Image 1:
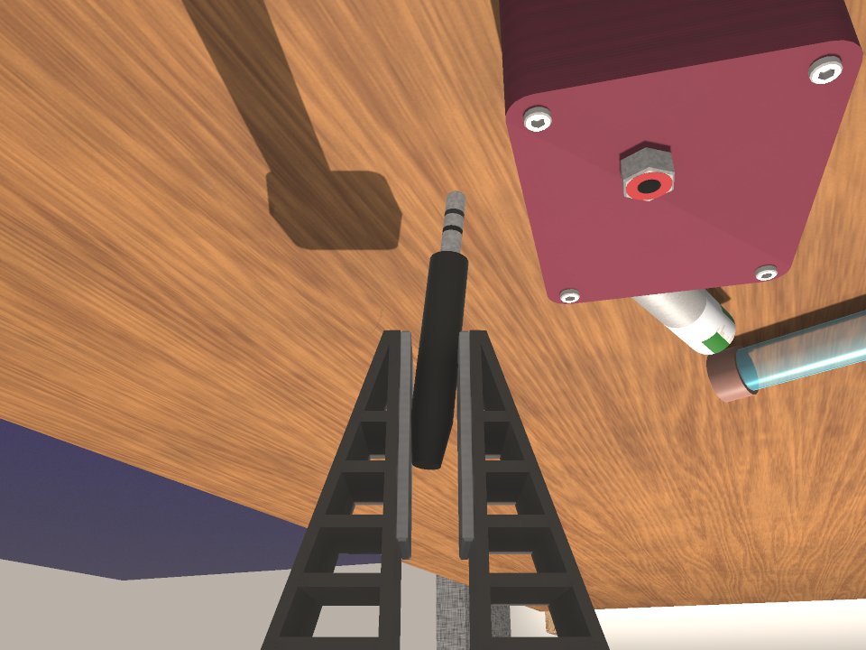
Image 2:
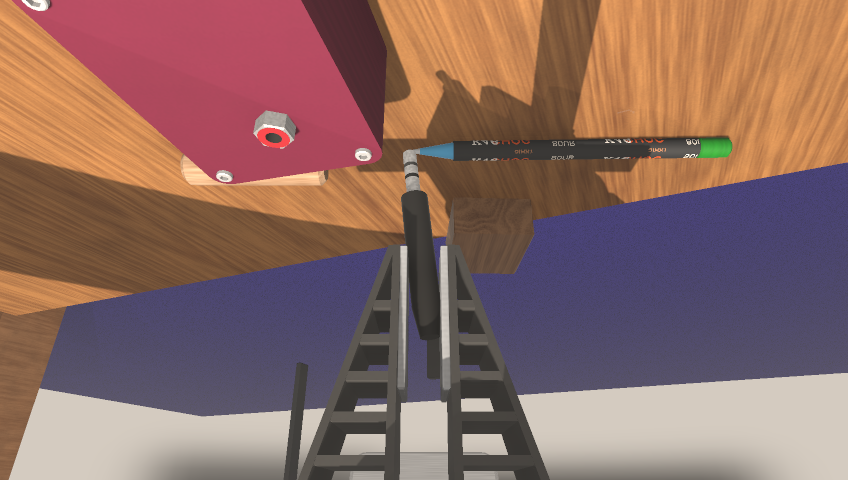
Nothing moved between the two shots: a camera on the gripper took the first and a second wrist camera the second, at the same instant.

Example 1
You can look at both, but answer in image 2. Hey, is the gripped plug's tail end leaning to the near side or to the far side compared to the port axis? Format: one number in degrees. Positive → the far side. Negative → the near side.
-1

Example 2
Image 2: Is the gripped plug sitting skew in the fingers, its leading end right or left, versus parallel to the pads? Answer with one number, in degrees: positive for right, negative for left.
-6

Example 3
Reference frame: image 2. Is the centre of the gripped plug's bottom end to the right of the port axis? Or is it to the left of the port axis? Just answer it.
right

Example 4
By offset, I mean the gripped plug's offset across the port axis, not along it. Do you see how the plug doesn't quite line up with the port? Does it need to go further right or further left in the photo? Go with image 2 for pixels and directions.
It needs to go further left.
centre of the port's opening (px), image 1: (649, 186)
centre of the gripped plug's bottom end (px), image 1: (456, 195)
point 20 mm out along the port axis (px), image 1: (664, 280)
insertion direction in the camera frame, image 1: [0.00, -0.89, 0.45]
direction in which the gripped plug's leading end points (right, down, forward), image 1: [0.10, -0.89, 0.44]
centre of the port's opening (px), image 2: (273, 137)
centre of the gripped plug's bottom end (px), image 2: (409, 152)
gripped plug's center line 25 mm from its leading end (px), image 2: (418, 236)
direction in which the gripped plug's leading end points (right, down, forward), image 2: [-0.10, -0.89, 0.45]
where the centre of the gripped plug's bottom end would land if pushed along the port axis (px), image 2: (409, 142)
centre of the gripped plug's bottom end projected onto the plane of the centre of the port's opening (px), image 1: (456, 180)

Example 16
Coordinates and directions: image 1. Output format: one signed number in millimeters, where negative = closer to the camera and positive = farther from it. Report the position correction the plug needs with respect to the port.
9

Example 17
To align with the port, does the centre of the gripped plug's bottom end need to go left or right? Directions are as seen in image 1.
right

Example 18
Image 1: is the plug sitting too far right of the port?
no
